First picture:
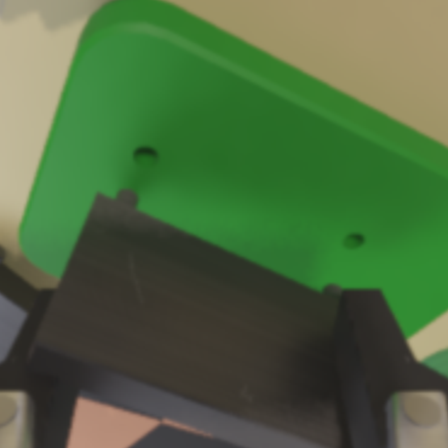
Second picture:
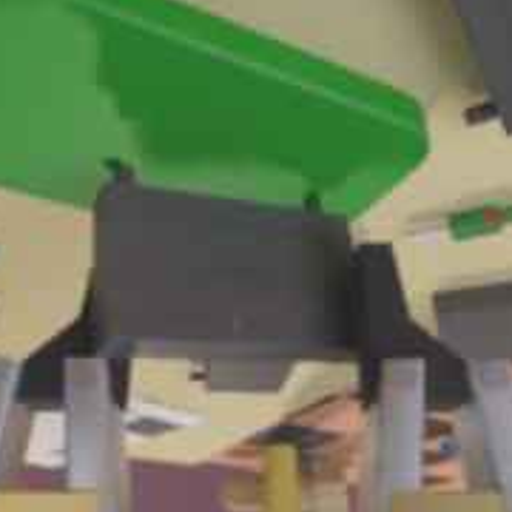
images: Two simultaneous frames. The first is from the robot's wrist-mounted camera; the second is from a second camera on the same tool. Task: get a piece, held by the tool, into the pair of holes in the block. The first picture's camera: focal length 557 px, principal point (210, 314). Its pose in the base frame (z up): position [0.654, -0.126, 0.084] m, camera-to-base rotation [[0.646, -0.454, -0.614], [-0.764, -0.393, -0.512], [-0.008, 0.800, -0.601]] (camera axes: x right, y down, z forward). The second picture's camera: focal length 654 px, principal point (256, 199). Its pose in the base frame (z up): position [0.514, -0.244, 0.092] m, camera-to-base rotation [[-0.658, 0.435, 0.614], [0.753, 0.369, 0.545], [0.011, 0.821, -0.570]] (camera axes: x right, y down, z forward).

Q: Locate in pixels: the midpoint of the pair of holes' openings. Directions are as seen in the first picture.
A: (257, 202)
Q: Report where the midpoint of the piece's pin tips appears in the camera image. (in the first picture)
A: (235, 244)
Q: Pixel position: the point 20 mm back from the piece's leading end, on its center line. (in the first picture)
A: (221, 329)
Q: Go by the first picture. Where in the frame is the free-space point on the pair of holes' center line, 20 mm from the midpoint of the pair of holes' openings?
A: (263, 290)
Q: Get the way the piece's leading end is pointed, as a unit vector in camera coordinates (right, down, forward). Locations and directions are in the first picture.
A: [0.14, -0.77, 0.62]
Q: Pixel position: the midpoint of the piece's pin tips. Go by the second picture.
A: (223, 183)
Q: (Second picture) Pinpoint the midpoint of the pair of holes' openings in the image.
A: (207, 191)
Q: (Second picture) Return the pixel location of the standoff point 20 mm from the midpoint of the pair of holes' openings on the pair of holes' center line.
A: (204, 272)
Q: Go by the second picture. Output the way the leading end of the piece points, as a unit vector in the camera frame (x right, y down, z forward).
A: [-0.14, -0.83, 0.53]
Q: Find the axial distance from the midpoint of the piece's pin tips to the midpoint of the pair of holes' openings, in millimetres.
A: 3.2
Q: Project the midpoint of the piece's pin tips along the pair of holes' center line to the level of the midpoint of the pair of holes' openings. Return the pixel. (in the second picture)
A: (224, 170)
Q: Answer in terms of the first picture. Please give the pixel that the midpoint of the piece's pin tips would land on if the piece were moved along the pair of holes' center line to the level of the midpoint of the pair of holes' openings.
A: (235, 232)
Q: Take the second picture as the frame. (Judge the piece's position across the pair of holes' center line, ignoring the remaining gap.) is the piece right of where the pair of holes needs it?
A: yes
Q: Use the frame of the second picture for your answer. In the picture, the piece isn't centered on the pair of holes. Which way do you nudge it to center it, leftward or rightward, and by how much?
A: Leftward, 3.3 mm
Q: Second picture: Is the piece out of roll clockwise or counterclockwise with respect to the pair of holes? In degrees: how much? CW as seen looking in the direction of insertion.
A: 2° counterclockwise
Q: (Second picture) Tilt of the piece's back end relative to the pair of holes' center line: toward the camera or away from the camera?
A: away
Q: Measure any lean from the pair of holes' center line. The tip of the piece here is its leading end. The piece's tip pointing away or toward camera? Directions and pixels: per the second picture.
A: toward
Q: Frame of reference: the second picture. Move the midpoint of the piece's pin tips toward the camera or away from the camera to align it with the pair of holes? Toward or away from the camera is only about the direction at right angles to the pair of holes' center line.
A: away
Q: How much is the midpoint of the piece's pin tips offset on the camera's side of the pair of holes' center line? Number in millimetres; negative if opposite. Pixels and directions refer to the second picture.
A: 7.5
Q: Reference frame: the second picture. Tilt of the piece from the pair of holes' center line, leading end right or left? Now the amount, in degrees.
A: 8° left
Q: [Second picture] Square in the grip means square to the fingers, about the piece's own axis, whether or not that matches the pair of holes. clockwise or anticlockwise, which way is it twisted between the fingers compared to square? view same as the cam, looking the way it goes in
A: clockwise
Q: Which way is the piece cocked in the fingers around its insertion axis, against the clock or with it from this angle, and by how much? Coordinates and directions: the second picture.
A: With the clock, 25°
